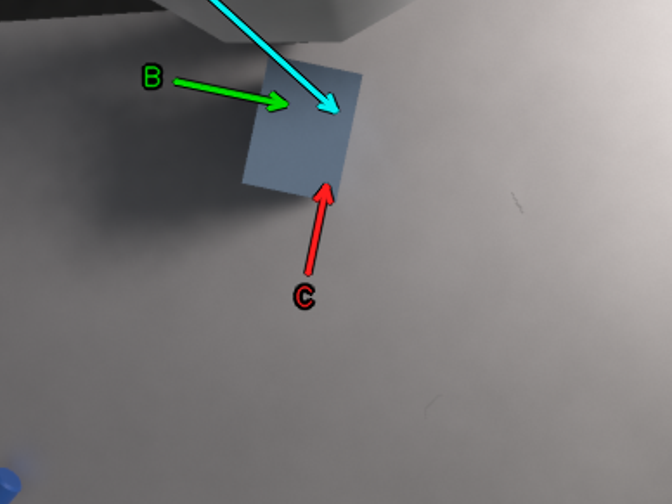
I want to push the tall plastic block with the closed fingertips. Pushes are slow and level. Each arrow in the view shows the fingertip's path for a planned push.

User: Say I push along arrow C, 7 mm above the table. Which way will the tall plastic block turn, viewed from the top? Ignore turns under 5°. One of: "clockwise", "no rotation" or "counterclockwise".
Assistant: counterclockwise
